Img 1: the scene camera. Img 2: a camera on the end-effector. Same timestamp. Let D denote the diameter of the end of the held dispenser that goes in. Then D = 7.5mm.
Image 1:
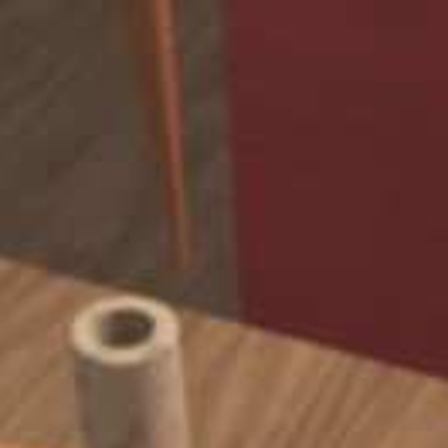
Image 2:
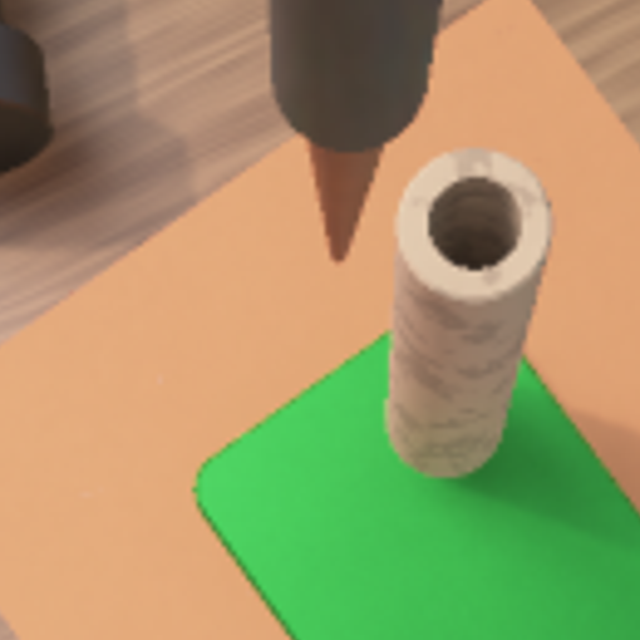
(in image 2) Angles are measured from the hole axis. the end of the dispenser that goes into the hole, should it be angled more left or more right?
right
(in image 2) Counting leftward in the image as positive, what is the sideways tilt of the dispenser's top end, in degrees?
-2°
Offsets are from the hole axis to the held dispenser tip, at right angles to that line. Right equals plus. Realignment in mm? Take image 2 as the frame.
11.9 mm
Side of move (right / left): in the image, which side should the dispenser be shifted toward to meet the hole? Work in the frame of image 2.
Right
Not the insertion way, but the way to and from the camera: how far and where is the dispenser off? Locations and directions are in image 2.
4.3 mm too close to the camera
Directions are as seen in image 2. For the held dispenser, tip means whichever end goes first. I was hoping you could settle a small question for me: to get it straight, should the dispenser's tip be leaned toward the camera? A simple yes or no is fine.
Yes
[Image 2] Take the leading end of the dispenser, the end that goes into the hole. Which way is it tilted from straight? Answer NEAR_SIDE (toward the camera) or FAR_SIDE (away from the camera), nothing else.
FAR_SIDE
